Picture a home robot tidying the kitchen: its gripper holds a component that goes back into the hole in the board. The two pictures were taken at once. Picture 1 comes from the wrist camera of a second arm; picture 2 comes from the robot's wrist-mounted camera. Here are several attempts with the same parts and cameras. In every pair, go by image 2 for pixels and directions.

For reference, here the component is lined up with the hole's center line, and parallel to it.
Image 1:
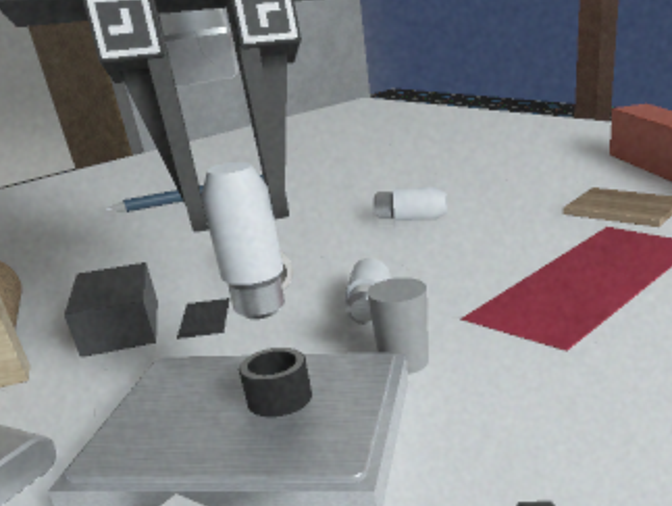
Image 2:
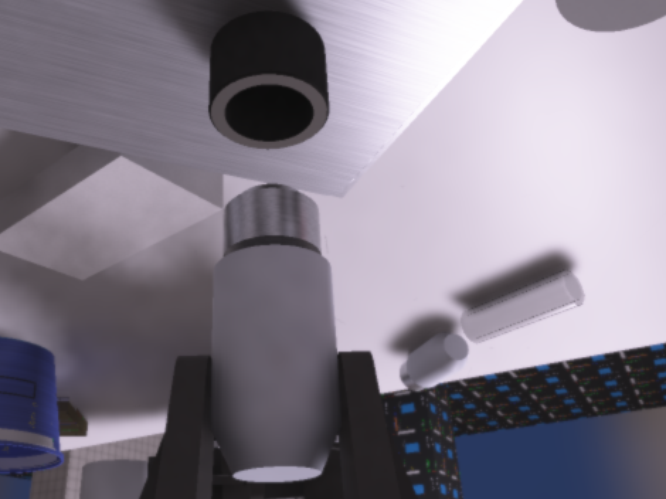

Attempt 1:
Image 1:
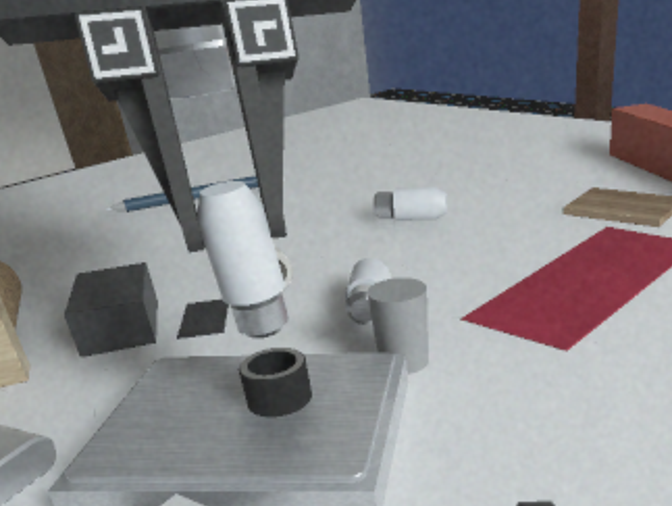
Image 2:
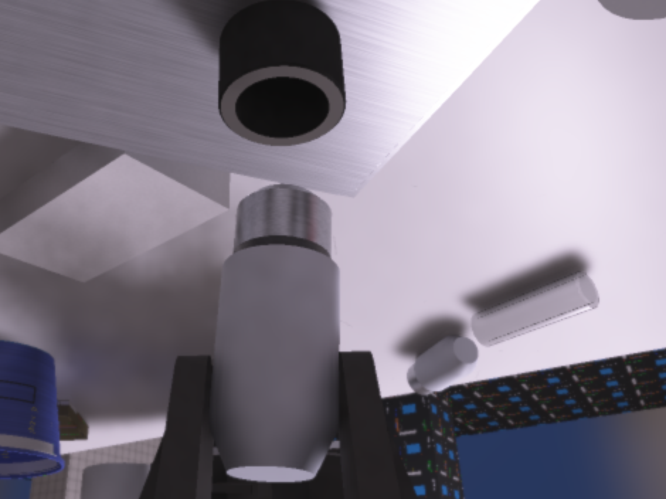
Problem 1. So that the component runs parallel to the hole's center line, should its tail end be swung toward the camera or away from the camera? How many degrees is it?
0°
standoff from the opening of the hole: 16 mm

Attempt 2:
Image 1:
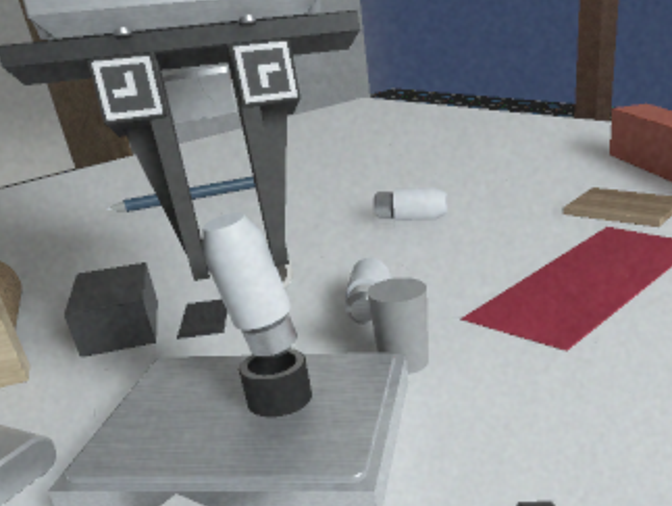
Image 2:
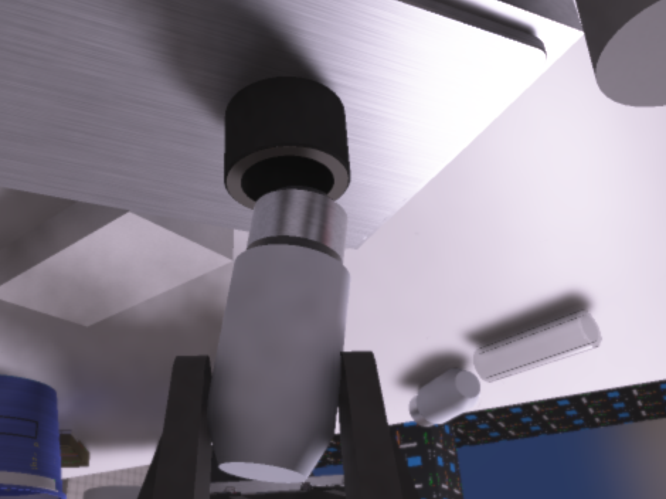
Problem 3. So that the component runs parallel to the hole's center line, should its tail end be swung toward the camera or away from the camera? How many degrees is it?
away, 1°
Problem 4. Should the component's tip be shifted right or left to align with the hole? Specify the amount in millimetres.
left, 3 mm
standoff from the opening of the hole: 5 mm

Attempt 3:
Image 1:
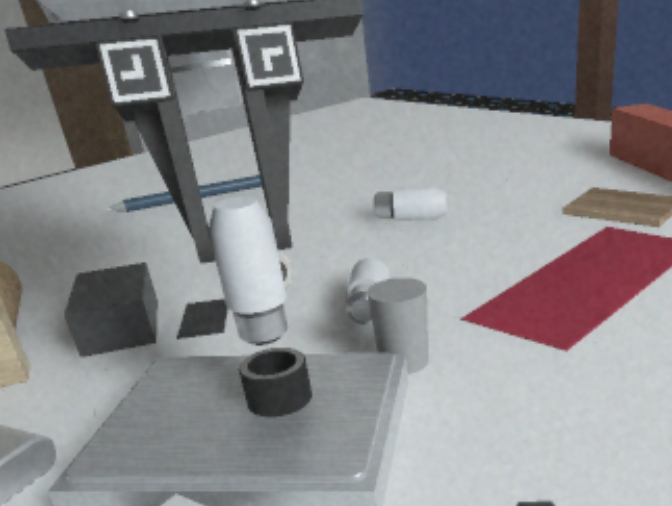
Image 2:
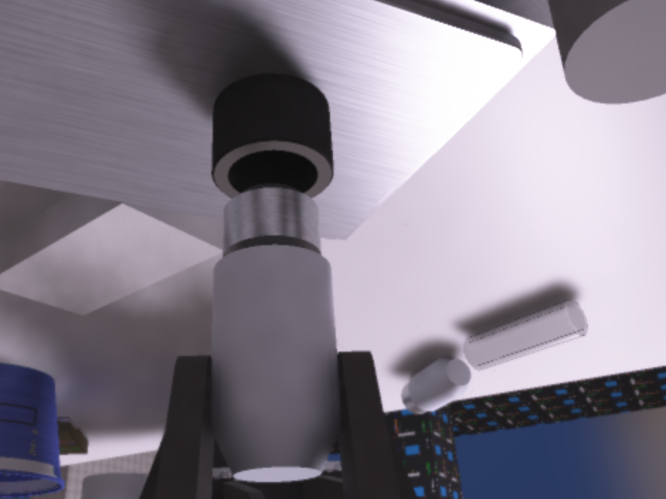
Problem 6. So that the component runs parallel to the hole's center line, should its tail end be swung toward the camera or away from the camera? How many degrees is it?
0°
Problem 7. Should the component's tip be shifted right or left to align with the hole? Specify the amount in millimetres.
right, 1 mm
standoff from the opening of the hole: 8 mm

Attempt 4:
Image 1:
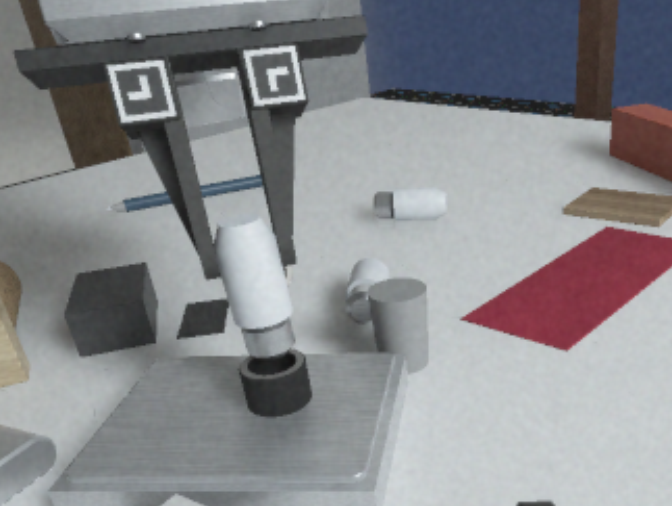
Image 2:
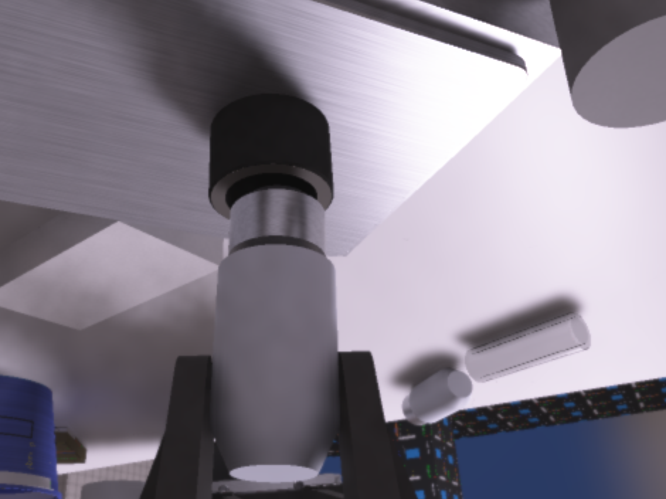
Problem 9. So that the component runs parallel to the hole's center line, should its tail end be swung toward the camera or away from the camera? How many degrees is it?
away, 1°
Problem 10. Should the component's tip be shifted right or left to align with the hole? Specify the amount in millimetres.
left, 1 mm
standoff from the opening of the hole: 3 mm
